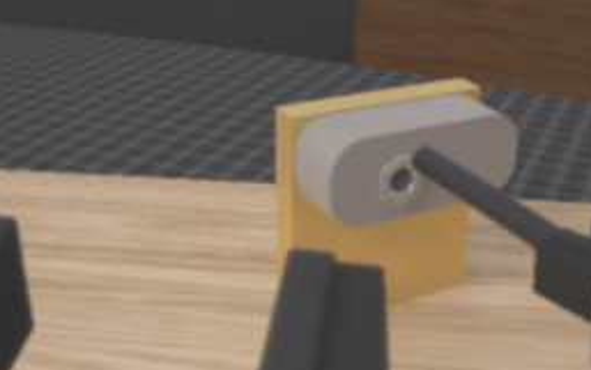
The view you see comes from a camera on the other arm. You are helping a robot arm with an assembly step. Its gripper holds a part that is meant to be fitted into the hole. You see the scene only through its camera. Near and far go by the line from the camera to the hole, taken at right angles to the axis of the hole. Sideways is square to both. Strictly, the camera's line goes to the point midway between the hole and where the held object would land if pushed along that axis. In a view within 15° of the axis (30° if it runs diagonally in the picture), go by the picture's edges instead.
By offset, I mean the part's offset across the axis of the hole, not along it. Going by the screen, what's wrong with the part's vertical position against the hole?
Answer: It's high

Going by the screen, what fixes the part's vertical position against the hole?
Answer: Bring it lower

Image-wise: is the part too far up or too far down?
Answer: Too far up

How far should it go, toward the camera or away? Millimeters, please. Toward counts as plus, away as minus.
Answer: -6.5 mm

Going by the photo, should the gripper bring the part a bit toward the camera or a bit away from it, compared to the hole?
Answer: A bit away from the camera, 6.5 mm.
